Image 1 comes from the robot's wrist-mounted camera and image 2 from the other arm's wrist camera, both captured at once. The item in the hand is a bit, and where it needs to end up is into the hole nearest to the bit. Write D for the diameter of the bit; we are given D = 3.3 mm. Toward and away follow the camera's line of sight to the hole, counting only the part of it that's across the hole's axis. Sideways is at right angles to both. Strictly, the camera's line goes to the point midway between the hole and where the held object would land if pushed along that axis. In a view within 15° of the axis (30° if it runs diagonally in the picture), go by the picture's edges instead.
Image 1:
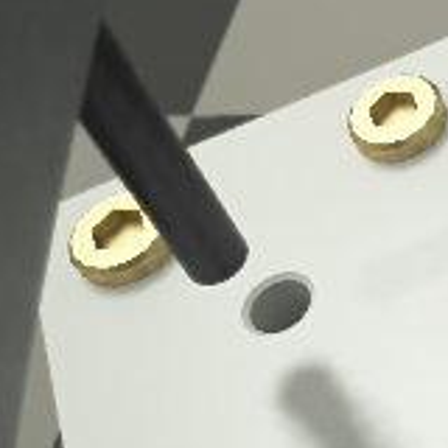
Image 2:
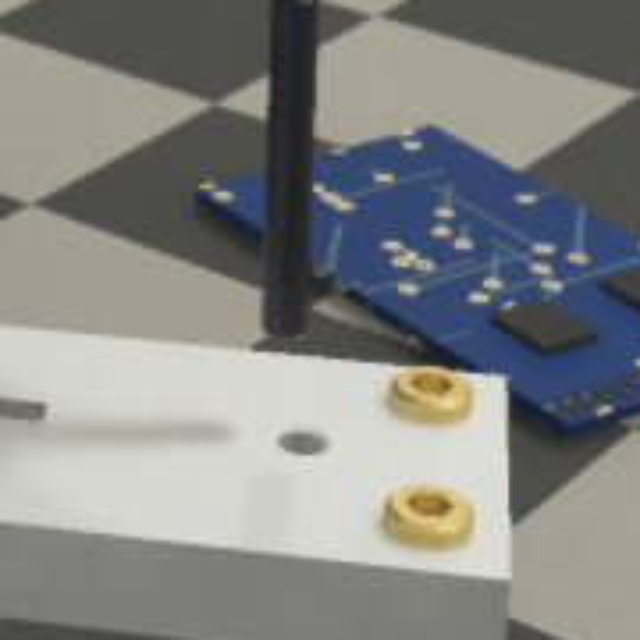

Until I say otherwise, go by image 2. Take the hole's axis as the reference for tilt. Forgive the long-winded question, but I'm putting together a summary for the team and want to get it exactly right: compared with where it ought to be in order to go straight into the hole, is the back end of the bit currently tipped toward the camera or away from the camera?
Toward

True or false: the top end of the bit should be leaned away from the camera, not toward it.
True

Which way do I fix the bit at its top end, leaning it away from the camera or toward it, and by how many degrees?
Away from the camera, 2°

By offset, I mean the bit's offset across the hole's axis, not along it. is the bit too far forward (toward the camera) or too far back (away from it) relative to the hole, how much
too far back, 0.8 mm

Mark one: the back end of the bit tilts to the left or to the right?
left

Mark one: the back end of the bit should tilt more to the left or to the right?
right

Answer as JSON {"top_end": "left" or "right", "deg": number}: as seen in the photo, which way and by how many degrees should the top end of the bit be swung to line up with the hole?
{"top_end": "right", "deg": 2}

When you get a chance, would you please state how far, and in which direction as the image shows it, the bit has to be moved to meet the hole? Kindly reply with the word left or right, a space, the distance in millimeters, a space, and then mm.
right 1.7 mm

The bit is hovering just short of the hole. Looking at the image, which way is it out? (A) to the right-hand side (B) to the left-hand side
B

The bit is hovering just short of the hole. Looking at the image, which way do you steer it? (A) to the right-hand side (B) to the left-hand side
A
